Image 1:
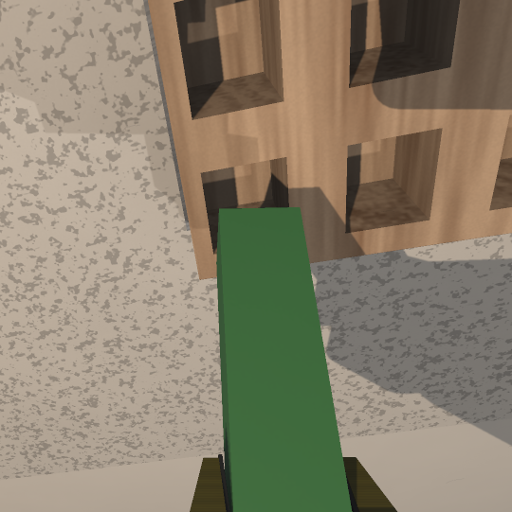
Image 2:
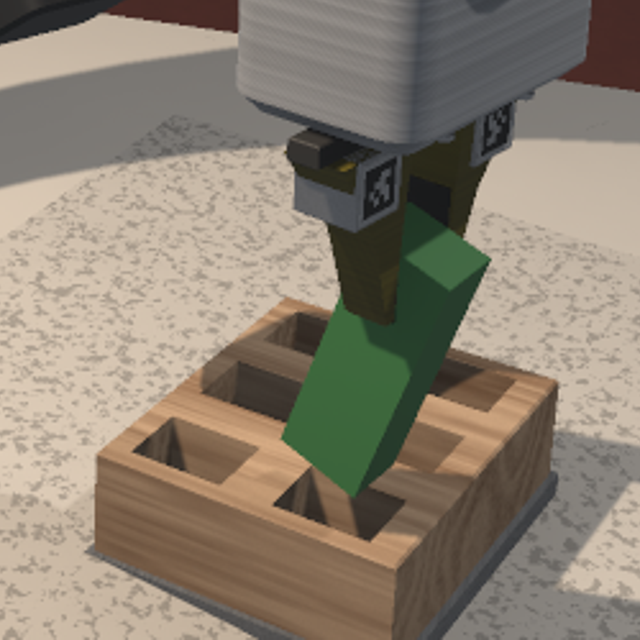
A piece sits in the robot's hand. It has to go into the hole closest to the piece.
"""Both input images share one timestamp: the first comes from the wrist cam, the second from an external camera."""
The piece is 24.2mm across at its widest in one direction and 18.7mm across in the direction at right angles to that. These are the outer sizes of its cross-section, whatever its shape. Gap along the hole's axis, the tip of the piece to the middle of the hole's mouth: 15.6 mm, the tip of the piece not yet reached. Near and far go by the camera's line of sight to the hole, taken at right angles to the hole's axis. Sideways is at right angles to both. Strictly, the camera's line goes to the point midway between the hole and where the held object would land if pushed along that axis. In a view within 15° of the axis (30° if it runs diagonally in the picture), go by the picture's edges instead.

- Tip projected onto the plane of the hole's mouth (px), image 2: [333, 502]
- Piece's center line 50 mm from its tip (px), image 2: [395, 320]
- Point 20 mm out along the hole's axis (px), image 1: [261, 250]
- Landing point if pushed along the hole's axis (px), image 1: [244, 205]

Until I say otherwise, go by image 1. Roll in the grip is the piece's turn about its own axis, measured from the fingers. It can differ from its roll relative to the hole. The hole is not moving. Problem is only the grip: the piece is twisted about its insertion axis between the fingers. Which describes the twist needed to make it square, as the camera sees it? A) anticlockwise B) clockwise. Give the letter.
B

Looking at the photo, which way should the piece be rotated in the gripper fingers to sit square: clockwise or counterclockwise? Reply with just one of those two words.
clockwise
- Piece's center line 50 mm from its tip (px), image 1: [274, 440]
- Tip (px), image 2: [336, 452]
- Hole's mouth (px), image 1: [247, 208]

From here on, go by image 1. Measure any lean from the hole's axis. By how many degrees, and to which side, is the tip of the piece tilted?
9.8° to the right

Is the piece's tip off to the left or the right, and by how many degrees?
The right, 9.8°
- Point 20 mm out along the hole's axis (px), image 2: [343, 437]

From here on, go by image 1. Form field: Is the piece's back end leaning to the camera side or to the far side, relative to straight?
The back end leans 17.5° to the far side.

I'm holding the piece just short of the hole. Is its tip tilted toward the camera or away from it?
Toward the camera.
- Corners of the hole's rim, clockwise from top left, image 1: [200, 172], [286, 156], [290, 242], [213, 254]
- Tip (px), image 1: [254, 236]

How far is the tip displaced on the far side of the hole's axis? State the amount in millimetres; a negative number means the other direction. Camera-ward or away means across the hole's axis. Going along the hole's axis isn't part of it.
-1.4

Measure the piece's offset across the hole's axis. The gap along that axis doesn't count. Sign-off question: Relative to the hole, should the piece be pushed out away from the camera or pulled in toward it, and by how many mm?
Out away from the camera, 1.4 mm
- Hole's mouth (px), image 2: [339, 503]

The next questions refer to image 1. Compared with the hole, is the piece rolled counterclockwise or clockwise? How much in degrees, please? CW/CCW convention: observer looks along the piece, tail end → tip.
Clockwise, 6.9°

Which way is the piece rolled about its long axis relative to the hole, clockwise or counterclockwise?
Clockwise
